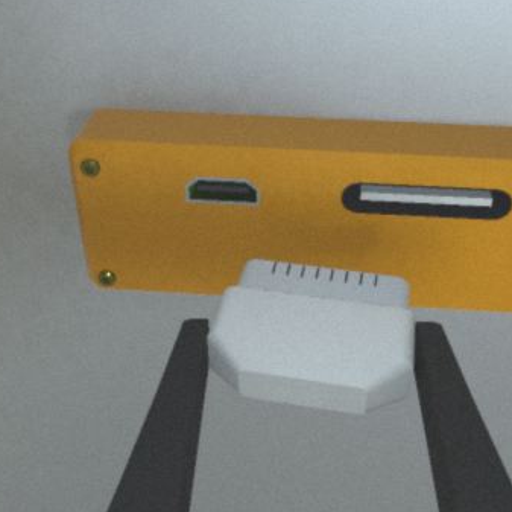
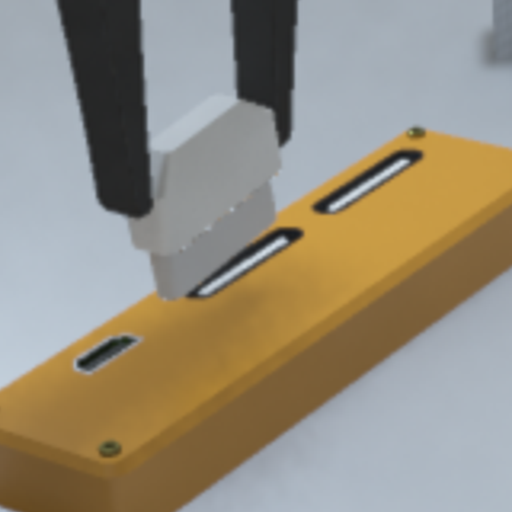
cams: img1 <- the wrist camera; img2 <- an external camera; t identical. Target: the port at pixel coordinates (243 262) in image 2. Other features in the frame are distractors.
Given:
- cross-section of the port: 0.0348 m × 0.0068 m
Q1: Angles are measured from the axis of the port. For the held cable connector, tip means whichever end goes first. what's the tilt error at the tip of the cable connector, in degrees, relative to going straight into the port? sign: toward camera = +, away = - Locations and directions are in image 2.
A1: -5°

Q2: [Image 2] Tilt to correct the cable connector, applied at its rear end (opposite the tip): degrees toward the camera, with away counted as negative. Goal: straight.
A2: -5°

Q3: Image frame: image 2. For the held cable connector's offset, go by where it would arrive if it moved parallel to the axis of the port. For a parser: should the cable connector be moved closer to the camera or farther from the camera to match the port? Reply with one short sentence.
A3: It should be moved farther from the camera.

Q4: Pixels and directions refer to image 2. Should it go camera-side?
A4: No.

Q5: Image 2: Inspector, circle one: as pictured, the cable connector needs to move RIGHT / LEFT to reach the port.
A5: Right

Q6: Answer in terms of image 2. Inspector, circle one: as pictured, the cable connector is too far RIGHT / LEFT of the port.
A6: Left

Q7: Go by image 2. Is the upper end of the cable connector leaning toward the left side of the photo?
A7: Yes

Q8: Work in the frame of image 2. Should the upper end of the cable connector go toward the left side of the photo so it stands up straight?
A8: No
